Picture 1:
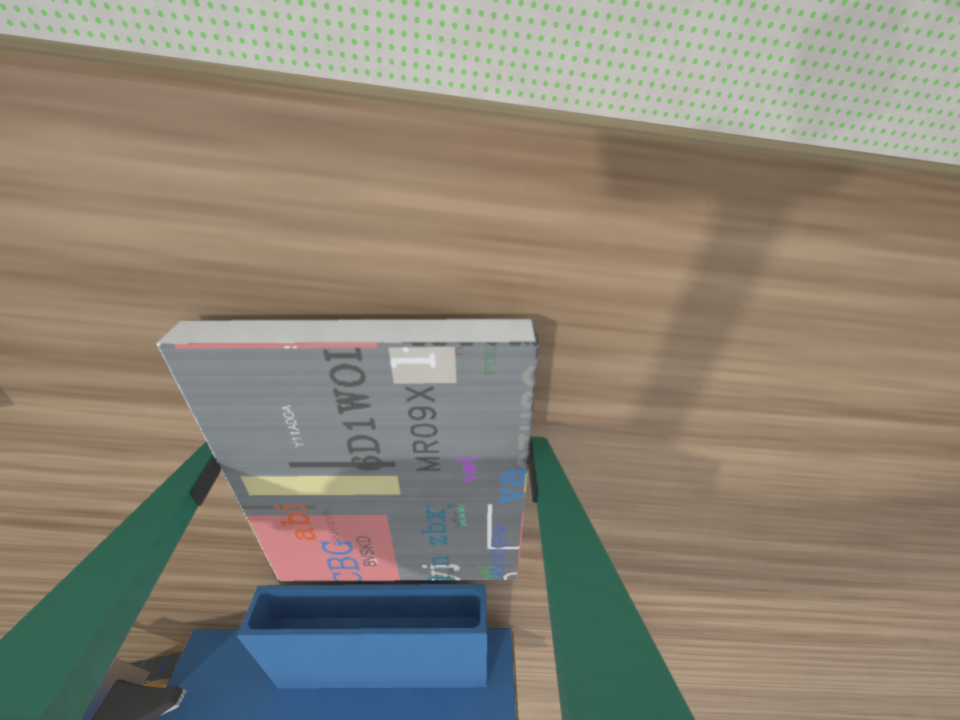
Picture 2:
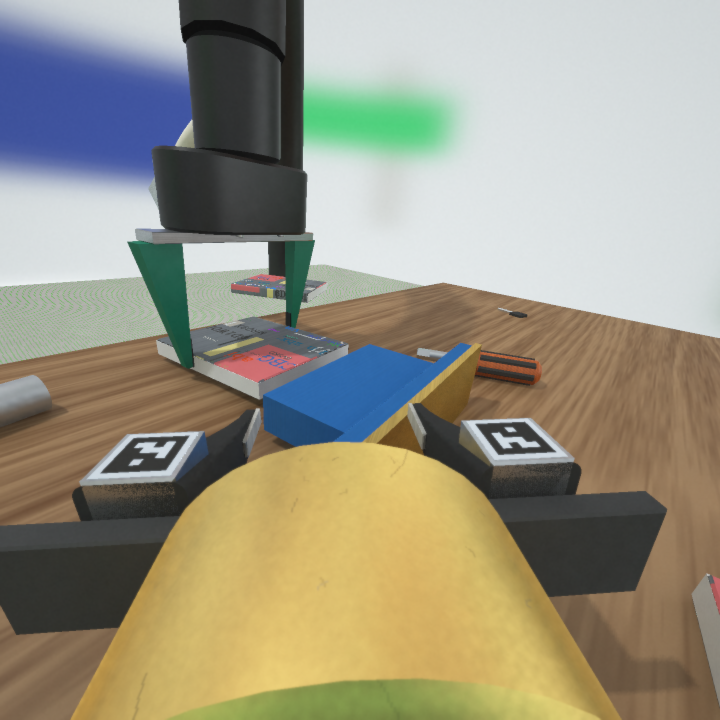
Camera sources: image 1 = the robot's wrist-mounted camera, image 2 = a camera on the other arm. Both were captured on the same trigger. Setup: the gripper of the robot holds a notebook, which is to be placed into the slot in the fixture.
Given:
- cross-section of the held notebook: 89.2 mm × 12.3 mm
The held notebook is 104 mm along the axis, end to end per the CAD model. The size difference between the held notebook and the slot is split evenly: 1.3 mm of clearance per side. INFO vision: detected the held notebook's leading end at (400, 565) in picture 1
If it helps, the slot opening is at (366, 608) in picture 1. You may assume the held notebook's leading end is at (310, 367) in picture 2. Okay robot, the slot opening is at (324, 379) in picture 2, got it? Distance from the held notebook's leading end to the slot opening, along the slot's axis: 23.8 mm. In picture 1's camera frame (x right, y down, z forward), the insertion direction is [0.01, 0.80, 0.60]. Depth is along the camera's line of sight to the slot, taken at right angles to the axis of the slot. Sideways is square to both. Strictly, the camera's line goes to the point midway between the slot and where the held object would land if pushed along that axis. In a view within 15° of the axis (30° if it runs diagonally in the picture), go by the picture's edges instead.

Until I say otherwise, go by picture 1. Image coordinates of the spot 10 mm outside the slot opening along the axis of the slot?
(362, 596)
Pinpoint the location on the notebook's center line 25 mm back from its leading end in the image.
(392, 526)
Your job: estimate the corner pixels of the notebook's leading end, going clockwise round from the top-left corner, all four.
(288, 552), (515, 551), (517, 578), (278, 579)
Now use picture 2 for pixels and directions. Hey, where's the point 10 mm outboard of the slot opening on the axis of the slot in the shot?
(311, 374)
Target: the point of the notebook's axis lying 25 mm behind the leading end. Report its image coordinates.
(283, 358)
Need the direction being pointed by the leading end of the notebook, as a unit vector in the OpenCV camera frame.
[0.83, 0.27, -0.49]
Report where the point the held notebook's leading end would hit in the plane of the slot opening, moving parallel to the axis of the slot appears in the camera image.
(339, 378)
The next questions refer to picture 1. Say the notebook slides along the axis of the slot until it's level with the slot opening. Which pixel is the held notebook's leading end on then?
(406, 595)
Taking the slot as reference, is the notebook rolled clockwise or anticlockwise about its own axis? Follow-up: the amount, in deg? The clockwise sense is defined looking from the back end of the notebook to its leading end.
0 degrees
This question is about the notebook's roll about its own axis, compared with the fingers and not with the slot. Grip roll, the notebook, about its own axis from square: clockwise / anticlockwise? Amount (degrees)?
0 degrees
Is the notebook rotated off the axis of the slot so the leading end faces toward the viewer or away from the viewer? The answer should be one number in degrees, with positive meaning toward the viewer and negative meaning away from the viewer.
1
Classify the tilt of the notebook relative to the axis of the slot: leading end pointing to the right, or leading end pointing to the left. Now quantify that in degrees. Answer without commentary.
Left, 1 degree
